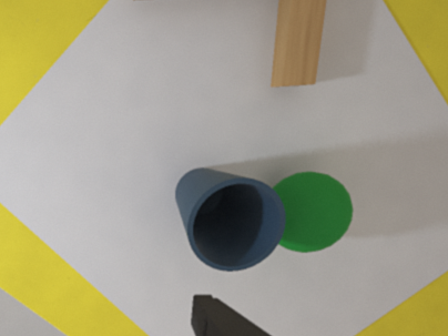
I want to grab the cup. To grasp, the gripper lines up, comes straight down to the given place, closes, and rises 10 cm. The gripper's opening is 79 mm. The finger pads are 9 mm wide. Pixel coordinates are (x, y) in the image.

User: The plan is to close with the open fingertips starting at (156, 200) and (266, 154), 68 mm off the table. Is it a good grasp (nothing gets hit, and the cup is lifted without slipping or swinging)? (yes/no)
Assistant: no
